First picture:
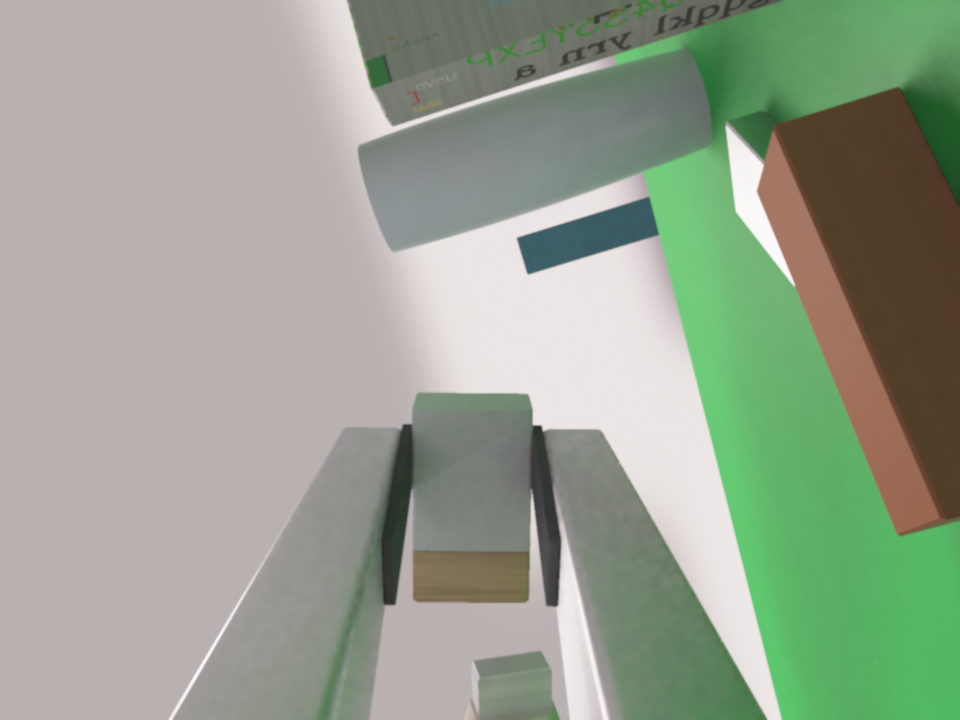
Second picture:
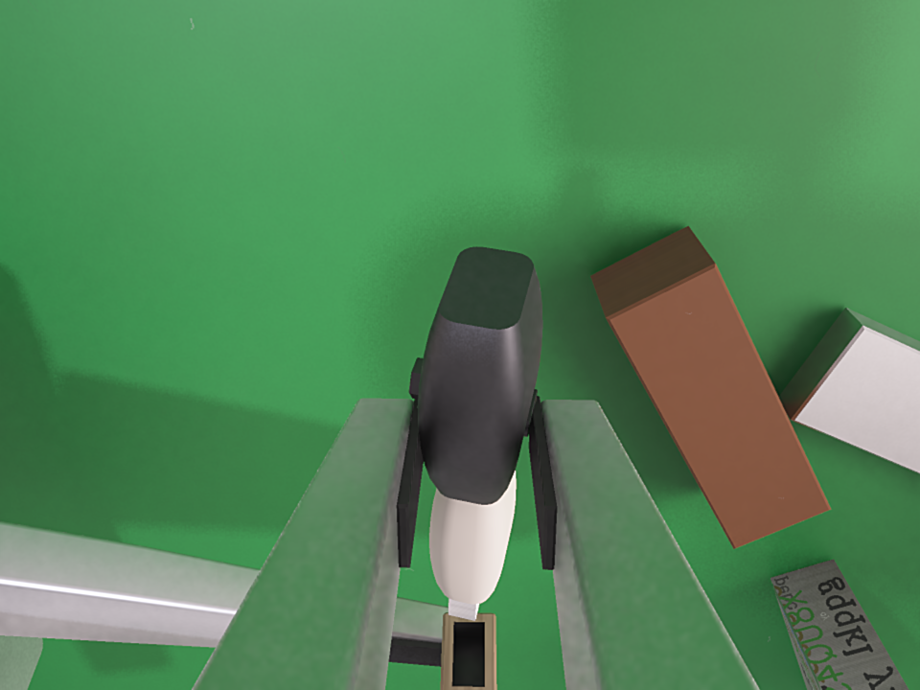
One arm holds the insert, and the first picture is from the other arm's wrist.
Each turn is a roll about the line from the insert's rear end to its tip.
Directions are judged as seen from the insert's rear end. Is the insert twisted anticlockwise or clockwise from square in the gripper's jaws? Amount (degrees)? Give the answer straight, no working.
Clockwise, 12°
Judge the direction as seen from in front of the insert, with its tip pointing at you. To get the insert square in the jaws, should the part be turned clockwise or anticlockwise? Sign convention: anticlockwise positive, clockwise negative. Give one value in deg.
-12
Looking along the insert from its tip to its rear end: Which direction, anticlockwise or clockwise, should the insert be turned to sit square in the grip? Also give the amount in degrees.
Clockwise, 12°
